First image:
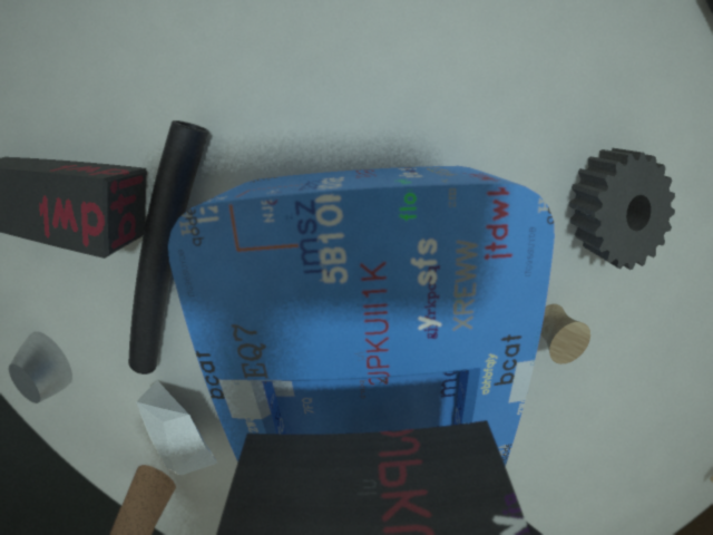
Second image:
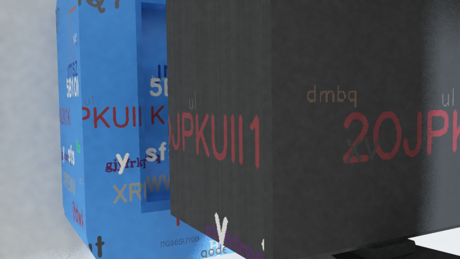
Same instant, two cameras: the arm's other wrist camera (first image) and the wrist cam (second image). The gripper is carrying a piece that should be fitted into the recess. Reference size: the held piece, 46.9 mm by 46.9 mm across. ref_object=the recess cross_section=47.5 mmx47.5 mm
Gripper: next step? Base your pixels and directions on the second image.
It's lined up and straight, so push it straight in.
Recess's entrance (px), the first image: (370, 452)
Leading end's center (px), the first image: (371, 494)
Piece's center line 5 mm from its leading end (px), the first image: (372, 511)
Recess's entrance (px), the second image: (235, 101)
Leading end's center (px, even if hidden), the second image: (261, 101)
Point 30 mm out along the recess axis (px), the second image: (307, 100)
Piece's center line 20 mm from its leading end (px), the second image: (316, 100)
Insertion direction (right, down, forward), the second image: [-0.47, -0.04, 0.88]
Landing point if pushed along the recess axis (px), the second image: (234, 102)
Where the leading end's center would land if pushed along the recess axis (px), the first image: (370, 453)
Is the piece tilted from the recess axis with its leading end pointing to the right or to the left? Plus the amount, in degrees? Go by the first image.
0°
